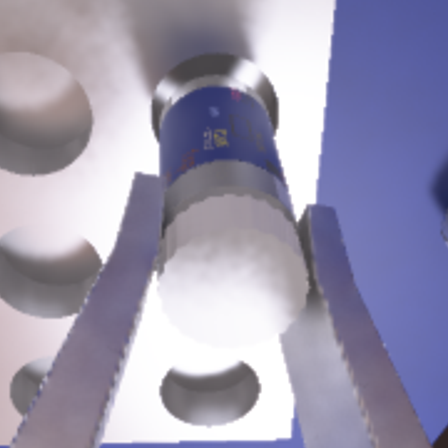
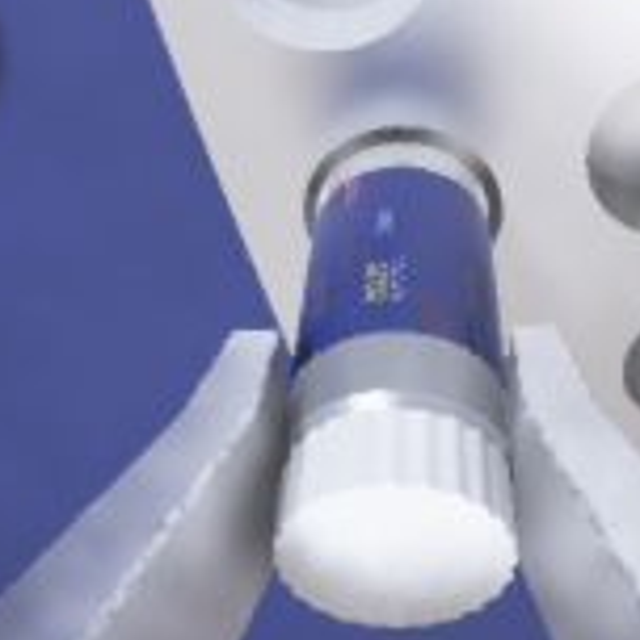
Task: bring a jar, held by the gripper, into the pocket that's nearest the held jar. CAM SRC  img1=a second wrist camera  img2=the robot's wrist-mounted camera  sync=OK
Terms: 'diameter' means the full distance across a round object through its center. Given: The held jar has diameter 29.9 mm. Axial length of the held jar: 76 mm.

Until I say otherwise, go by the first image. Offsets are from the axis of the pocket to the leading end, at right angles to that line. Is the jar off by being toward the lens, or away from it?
Away from the lens, 1.6 mm.
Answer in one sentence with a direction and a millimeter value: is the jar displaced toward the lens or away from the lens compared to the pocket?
It is displaced 1.6 mm away from the lens.
